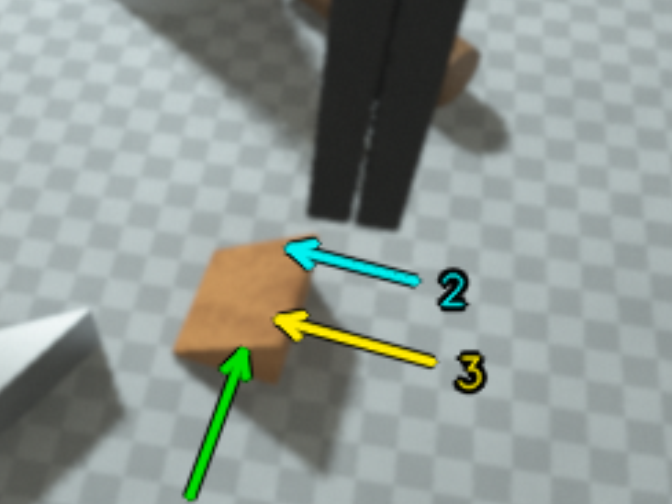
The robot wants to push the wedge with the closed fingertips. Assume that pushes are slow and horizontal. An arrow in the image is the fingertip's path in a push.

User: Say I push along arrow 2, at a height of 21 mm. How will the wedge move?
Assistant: It slides, and turns counterclockwise by about 20° (seen from above).
